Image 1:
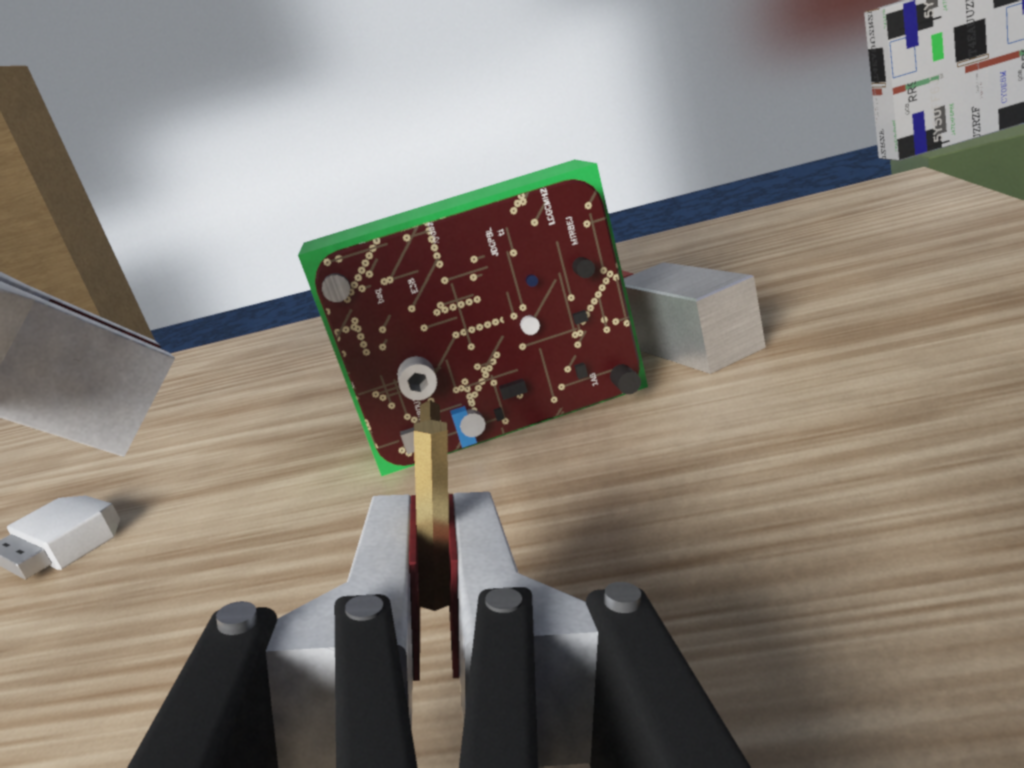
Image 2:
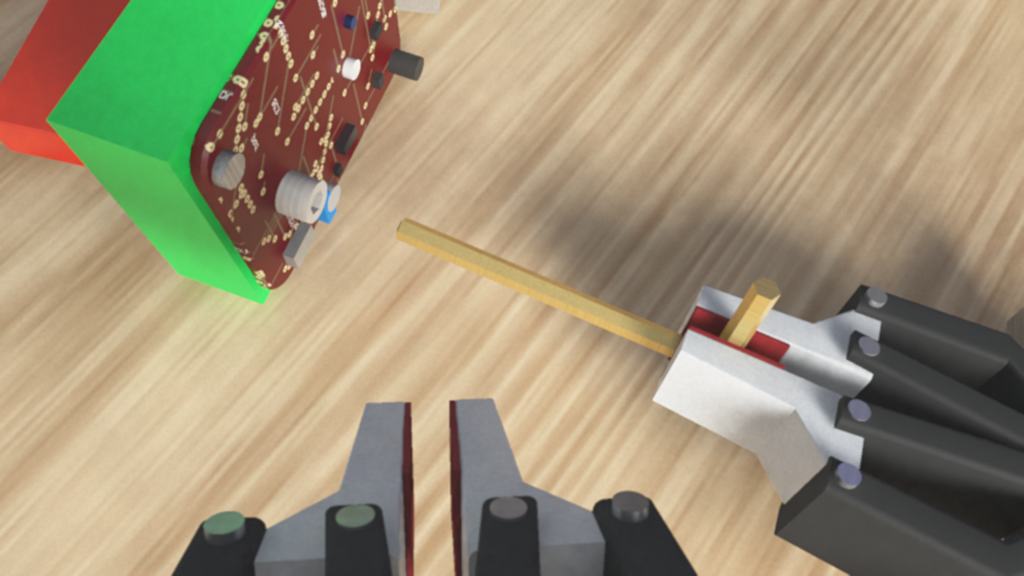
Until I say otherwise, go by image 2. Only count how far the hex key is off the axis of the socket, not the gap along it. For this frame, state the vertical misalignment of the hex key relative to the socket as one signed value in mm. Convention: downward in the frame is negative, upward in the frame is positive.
+0.8 mm
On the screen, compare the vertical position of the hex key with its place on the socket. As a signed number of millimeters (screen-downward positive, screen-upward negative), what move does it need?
+0.8 mm
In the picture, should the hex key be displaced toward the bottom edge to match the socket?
Yes
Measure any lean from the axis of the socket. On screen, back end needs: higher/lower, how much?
Higher, 4°
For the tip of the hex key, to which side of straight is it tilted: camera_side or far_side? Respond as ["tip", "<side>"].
["tip", "far_side"]
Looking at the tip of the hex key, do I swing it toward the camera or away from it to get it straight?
Toward
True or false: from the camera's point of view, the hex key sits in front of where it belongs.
False
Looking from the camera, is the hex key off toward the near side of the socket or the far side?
Far side
